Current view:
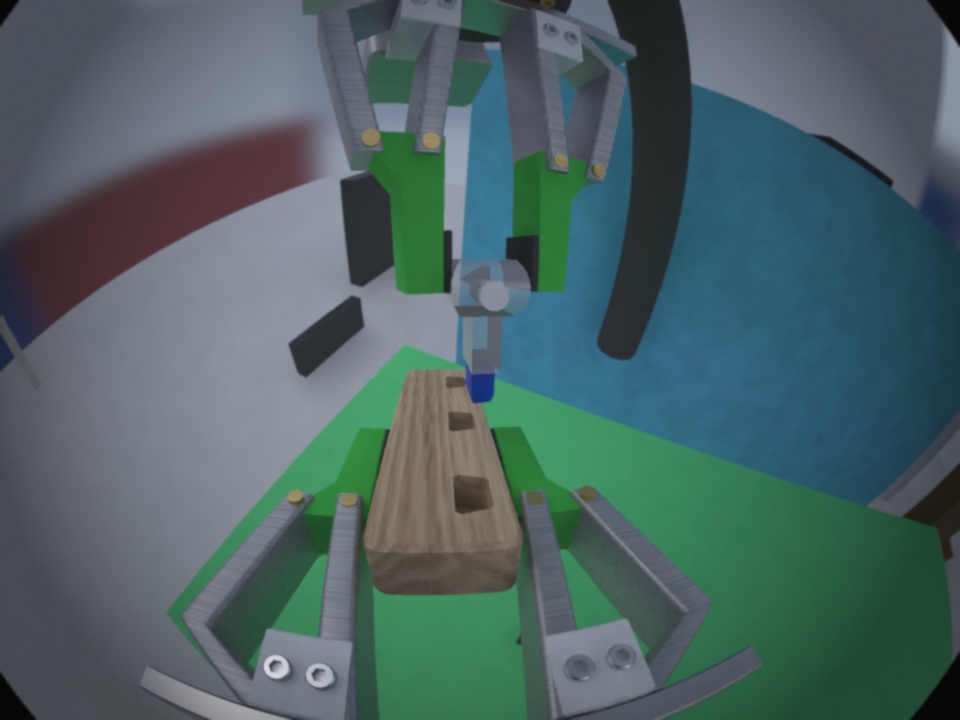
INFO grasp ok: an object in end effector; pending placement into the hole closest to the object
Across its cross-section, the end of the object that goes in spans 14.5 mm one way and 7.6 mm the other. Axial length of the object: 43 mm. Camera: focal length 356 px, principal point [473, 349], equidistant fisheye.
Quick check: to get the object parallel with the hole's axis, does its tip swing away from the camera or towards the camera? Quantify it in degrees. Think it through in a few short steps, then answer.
If it were straight, the object would be seen about 69° from end-on
It's seen about 68° from end-on
Its rear end leans 69 - 68 = 1° towards the camera, so its tip points away from the camera
So: Towards, 1°
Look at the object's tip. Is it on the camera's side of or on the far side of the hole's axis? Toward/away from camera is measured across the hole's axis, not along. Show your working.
Tip at [479, 396], hole at [461, 420]
Gap along the axis ≈ 10.8 mm
Pushed straight in, it lands at [478, 426]
Its miss has a component of 5.4 px towards the camera
Scale that way ≈ 1.27 px/mm
Offset = 5.4 / 1.27 = 4.3 mm
So: Camera's side
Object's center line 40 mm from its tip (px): [481, 269]
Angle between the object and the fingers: 0°
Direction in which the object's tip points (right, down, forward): [-0.01, 0.97, 0.25]
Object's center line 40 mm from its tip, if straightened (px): [482, 269]
